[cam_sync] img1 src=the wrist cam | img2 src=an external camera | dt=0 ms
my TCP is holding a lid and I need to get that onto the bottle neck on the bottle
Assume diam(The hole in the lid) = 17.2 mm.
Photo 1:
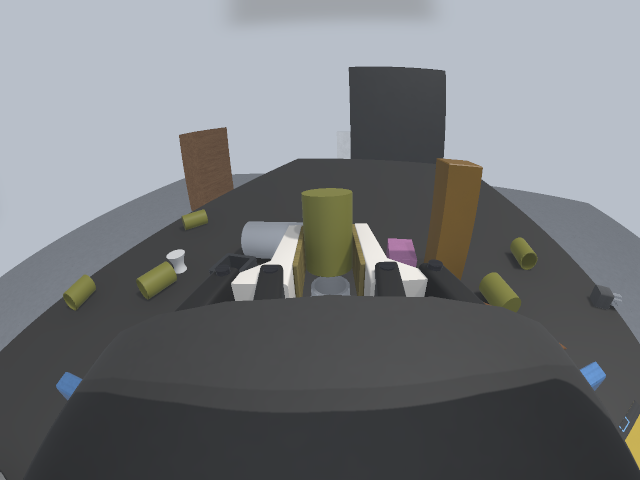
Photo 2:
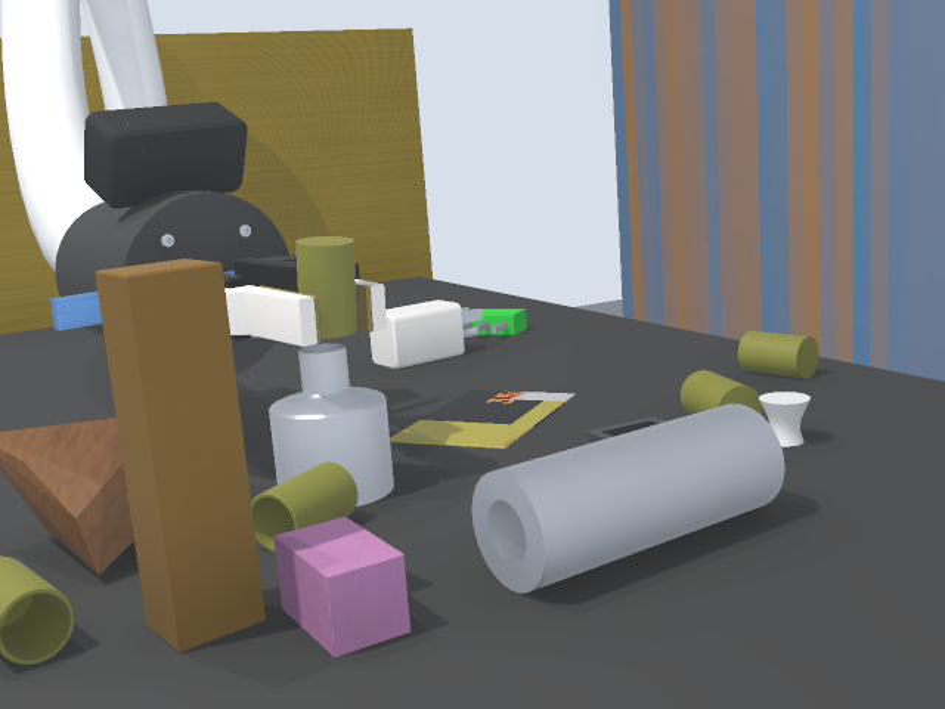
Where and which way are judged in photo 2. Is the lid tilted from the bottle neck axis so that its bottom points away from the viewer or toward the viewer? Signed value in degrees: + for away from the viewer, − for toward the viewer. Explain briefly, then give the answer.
If it were straight, the lid would be seen about 80° from end-on
It's seen about 75° from end-on
Its top leans 80 - 75 = 5° toward the viewer, so its bottom points away from the viewer
=> 5
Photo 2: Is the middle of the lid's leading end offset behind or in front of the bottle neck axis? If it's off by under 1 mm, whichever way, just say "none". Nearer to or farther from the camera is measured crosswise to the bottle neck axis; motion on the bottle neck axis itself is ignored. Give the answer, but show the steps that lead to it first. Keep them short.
Photo 2: bottom at (328, 331), bottle neck at (321, 347)
Photo 1: bottom at (329, 266), bottle neck at (330, 285)
Let g be the gap along the axis, d the offset away from photo 2's camera, and s the offset to the right in photo 2
s ≈ 2.9 mm
In photo 2 it looks 5.4 mm out along the axis: 0.98 g + 0.18 d = 5.4
In photo 1 it looks 7.9 mm out along the axis: 0.81 g - 0.5 d + 0.31 s = 7.9
Solving: g = 6.2 mm, d = -3.9 mm
=> In front
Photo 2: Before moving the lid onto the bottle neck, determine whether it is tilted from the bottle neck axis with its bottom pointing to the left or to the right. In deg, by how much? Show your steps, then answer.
Bottom at (328, 331)
30 mm back along its center line: (325, 246)
If it were straight, that would be at (319, 245)
The difference has a component of 5.4 px to the right
At about 2.95 px/mm, that's 5.4 / 2.95 = 1.8 mm
Its top leans asin(1.8 / 30) = 3° that way, so its bottom points to the left
=> 3 deg left
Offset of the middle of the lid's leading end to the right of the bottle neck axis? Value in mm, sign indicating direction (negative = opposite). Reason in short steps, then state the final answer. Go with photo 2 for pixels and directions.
Bottom at (328, 331), bottle neck at (321, 347)
Gap along the axis ≈ 6.2 mm
Pushed straight on, it lands at (330, 349)
Its miss has a component of 8.3 px to the right
Scale that way ≈ 2.87 px/mm
Offset = 8.3 / 2.87 = 2.9 mm
=> 2.9
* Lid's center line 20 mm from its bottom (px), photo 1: (327, 221)
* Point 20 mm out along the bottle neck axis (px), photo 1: (329, 242)
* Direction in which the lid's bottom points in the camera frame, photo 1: [0.04, 0.94, 0.34]
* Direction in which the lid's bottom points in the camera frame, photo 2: [0.00, 0.96, 0.28]
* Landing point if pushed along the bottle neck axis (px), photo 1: (329, 278)
